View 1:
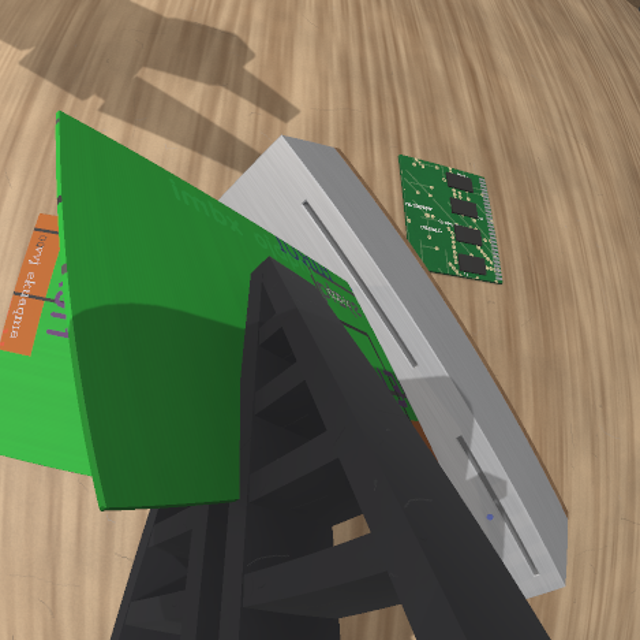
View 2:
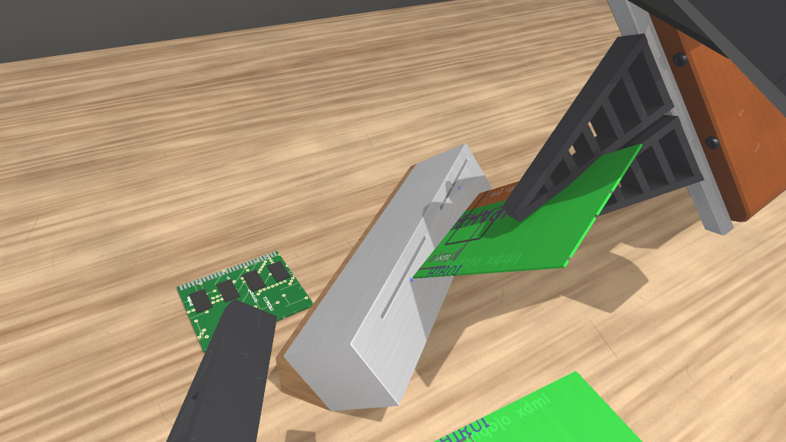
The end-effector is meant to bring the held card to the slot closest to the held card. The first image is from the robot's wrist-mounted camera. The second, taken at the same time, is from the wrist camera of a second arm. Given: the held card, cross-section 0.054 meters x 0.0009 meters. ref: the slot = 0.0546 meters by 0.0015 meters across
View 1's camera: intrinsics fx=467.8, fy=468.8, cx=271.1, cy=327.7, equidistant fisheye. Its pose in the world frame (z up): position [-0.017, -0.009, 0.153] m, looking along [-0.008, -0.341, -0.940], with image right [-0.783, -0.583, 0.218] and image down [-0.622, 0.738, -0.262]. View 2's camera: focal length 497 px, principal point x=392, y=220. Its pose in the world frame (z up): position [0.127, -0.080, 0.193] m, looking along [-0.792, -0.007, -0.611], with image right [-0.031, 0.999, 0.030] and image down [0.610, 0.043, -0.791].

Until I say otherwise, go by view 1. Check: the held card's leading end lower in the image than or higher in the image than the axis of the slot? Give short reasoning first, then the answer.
Leading end at x=391, y=369, slot at x=359, y=282
Gap along the axis ≈ 14.0 mm
Pushed straight in, it lands at x=406, y=352
Its miss has a component of 63.1 px down in the image
Scale that way ≈ 3.6 px/mm
Offset = 63.1 / 3.6 = 17.5 mm
Answer: lower

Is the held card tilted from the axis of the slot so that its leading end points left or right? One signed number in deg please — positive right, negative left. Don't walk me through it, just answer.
8

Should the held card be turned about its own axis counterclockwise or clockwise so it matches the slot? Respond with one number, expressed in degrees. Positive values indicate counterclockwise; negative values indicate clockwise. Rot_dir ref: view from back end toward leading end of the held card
-3

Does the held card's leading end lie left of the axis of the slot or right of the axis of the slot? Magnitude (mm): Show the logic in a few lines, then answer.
Leading end at x=391, y=369, slot at x=359, y=282
Gap along the axis ≈ 14.0 mm
Pushed straight in, it lands at x=406, y=352
Its miss has a component of 51.5 px right
Scale that way ≈ 3.52 px/mm
Offset = 51.5 / 3.52 = 14.6 mm
Answer: right, 14.6 mm

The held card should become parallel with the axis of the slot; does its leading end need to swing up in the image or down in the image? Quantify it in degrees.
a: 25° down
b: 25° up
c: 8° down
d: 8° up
b

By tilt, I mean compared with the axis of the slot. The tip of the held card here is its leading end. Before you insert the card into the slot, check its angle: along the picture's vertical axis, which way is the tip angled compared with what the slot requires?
Down
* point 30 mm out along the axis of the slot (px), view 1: x=309, y=303
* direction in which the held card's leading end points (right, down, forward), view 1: [0.59, 0.22, 0.78]
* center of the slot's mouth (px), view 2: x=406, y=273
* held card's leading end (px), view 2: x=447, y=233
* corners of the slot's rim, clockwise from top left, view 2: x=424, y=235, x=426, y=238, x=384, y=317, x=381, y=314
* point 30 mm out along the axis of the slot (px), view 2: x=465, y=257
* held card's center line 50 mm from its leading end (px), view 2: x=523, y=218
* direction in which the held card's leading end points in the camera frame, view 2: [-0.45, 0.14, 0.88]
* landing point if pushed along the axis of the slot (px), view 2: x=423, y=241
